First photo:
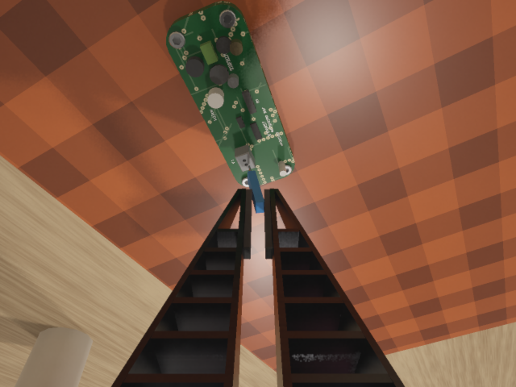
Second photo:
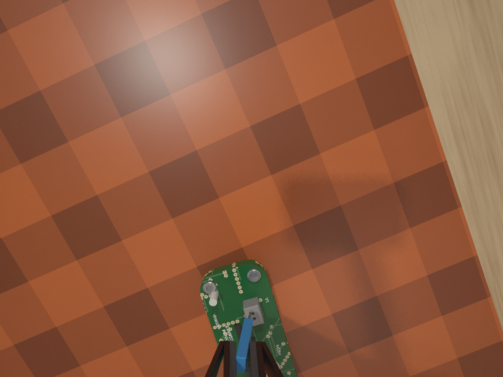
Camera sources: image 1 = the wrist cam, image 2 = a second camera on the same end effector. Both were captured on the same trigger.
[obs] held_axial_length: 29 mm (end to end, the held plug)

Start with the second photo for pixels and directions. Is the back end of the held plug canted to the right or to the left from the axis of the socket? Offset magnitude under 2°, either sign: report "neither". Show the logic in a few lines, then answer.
Tip at (250, 315)
20 mm back along its center line: (243, 347)
If it were straight, that would be at (250, 346)
The difference has a component of 7.0 px to the left
At about 2.7 px/mm, that's 7.0 / 2.7 = 2.6 mm
Its back end leans asin(2.6 / 20) = 7° that way, so its tip points to the right
Answer: left
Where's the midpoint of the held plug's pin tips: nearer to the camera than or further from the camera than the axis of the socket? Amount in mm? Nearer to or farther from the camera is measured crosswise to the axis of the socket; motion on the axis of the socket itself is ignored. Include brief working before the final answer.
The second photo: tip at (250, 315), socket at (253, 316)
The first photo: tip at (249, 168), socket at (245, 162)
Let g be the gap along the axis, d the offset away from the second photo's camera, and s the offset to the right in the second photo
s ≈ -1.5 mm
In the second photo it looks -0.5 mm out along the axis: 0.53 g + 0.85 d + 0.01 s = -0.5
In the first photo it looks 2.8 mm out along the axis: 0.58 g - 0.81 d + 0.08 s = 2.8
Solving: g = 2.3 mm, d = -2.0 mm
Answer: nearer, 2.0 mm
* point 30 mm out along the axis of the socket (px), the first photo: (246, 205)
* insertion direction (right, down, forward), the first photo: [-0.05, -0.65, 0.76]
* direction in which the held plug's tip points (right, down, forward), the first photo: [-0.17, -0.60, 0.78]
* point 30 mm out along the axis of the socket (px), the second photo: (255, 365)
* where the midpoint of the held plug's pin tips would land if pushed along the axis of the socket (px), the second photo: (250, 312)
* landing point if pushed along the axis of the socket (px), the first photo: (249, 165)
